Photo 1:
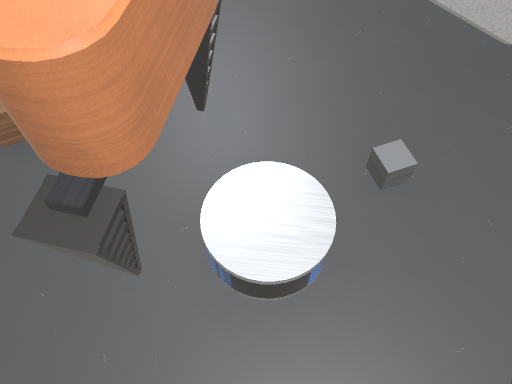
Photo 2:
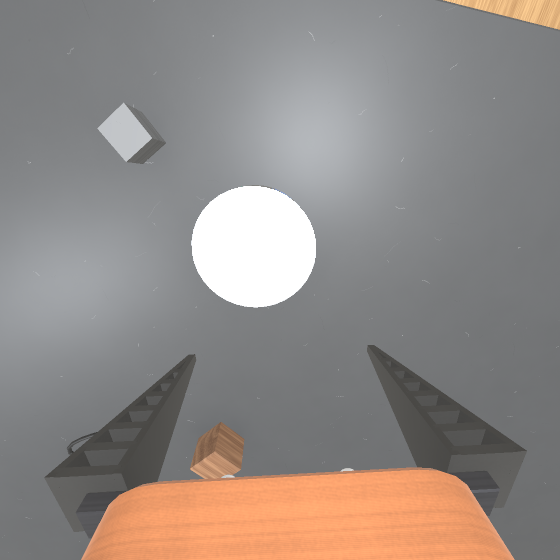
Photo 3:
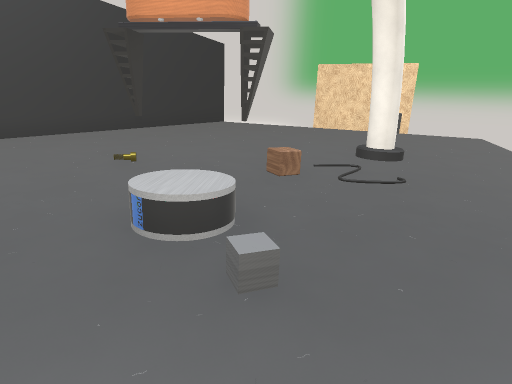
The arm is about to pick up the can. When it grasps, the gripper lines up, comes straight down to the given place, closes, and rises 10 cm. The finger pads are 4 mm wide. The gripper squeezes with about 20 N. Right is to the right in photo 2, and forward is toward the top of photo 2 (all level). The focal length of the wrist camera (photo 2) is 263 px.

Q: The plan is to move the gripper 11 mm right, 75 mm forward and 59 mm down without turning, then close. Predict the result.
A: A finger hits the can on the way in.

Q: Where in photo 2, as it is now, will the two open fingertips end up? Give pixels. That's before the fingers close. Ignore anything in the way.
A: (222, 214) and (367, 207)

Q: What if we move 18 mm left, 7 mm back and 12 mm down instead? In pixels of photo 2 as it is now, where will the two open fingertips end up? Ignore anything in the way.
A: (174, 355) and (332, 347)

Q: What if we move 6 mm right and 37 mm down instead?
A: (218, 324) and (358, 317)

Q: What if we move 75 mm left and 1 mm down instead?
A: (67, 358) and (240, 349)

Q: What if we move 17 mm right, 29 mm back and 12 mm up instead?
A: (225, 410) and (397, 401)
